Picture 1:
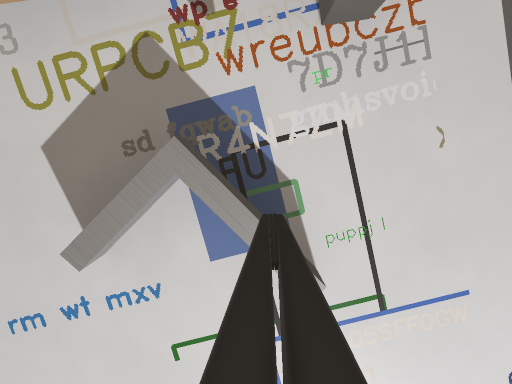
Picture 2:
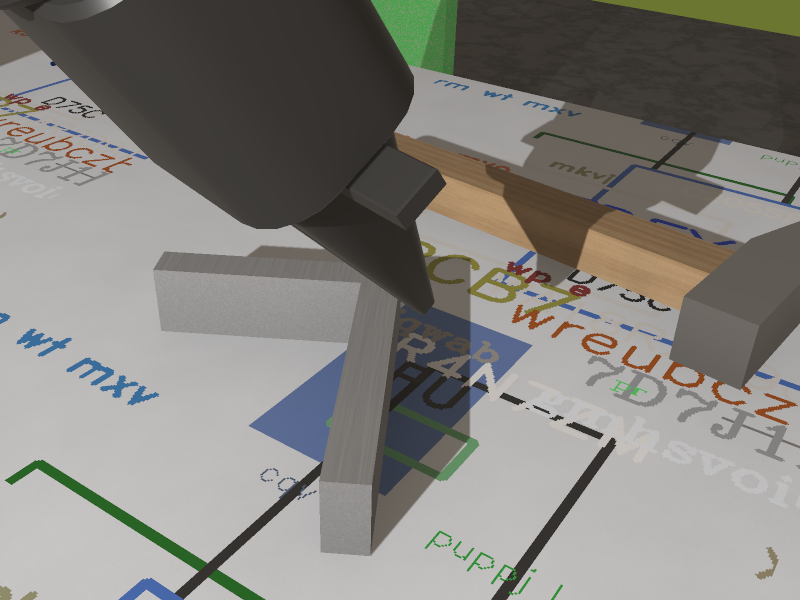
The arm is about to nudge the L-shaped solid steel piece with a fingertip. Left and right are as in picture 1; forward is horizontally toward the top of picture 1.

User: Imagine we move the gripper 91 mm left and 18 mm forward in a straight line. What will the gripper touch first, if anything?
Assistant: Nothing
